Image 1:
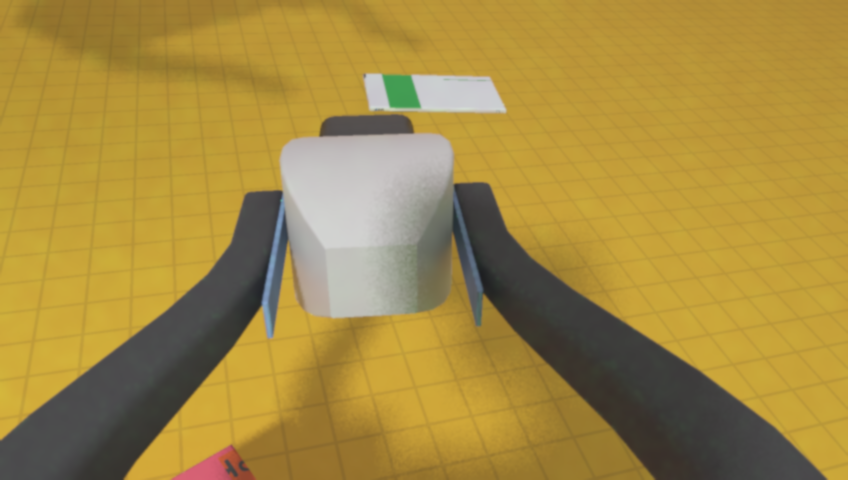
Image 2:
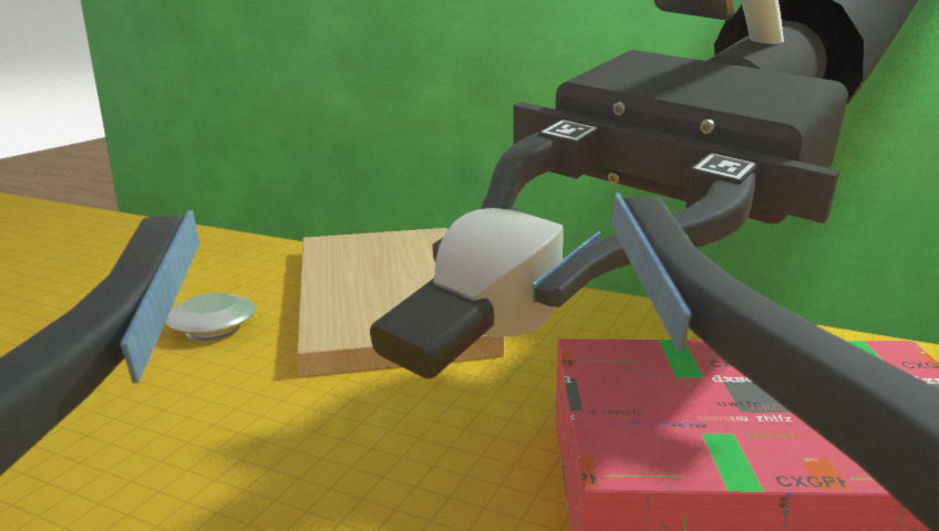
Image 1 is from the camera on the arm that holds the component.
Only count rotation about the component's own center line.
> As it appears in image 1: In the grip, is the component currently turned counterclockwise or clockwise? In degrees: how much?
0°
